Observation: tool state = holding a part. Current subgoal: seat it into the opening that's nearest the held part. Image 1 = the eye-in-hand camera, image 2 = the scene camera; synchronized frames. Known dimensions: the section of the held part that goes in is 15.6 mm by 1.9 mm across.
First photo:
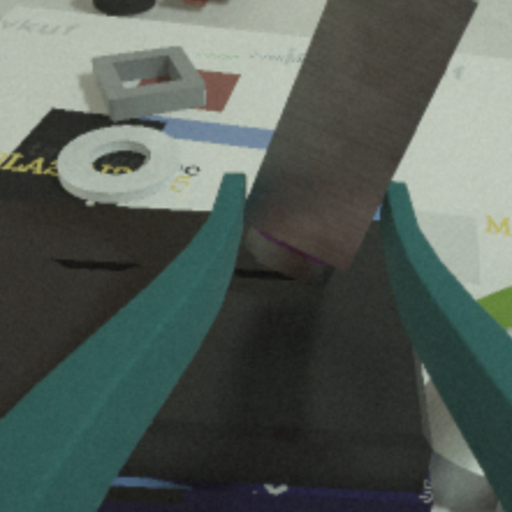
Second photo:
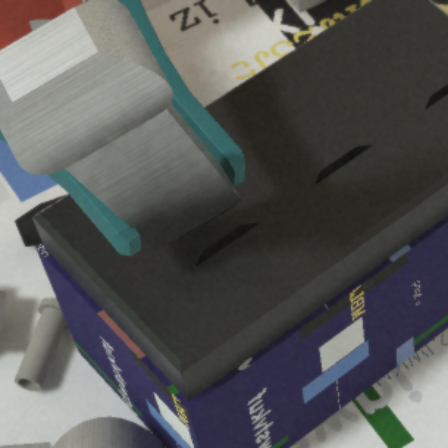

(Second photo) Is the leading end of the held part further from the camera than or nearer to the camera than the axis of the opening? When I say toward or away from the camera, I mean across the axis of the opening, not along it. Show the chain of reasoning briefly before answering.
The second photo: lower end at [201, 221], opening at [225, 240]
The first photo: lower end at [282, 270], opening at [269, 274]
Let g be the gap along the axis, d the offset away from the second photo's camera, and s the offset to the right in the second photo
s ≈ -3.8 mm
In the second photo it looks 4.6 mm out along the axis: 0.61 g + 0.8 d + 0.01 s = 4.6
In the first photo it looks 0.8 mm out along the axis: 0.73 g - 0.59 d + 0.35 s = 0.8
Solving: g = 4.7 mm, d = 2.2 mm
Answer: Further
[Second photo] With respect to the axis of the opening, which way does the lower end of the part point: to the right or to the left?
Right
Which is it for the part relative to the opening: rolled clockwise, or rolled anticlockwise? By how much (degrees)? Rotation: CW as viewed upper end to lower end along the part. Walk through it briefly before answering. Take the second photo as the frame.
Across its lower end, its midline runs from [170, 239] to [232, 203]
Matched to the opening, that would run from [175, 246] to [227, 196]
So it's rolled about 14° clockwise
Answer: 14 degrees clockwise
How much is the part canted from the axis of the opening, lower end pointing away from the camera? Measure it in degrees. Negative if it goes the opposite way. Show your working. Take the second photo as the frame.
Lower end at [201, 221]
50 mm back along its center line: [110, 125]
If it were straight, that would be at [157, 37]
The difference has a component of 64.3 px nearer to the camera
At about 4.57 px/mm, that's 64.3 / 4.57 = 14.1 mm
Its upper end leans asin(14.1 / 50) = 16° that way, so its lower end points further from the camera
Answer: 16
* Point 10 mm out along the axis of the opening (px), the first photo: [270, 230]
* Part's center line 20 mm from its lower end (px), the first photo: [327, 169]
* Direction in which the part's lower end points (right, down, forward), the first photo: [-0.36, 0.85, 0.38]
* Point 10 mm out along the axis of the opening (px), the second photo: [218, 209]
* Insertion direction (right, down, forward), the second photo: [-0.01, 0.48, 0.88]
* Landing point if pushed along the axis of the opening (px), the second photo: [204, 235]
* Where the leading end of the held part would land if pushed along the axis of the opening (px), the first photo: [281, 291]
